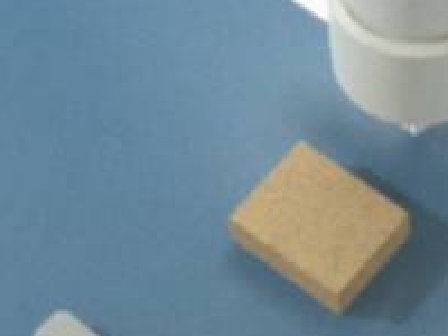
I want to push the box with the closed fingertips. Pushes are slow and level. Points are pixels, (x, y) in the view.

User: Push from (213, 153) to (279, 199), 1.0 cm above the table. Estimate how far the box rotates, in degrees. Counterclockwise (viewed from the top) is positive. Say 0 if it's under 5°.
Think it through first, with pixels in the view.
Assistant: In the view, it goes mostly right.
The center of mass is at (319, 226).
The push's line passes through the center of mass.
Pushing right, through the center of mass, slides it with almost no turn.
Answer: 0
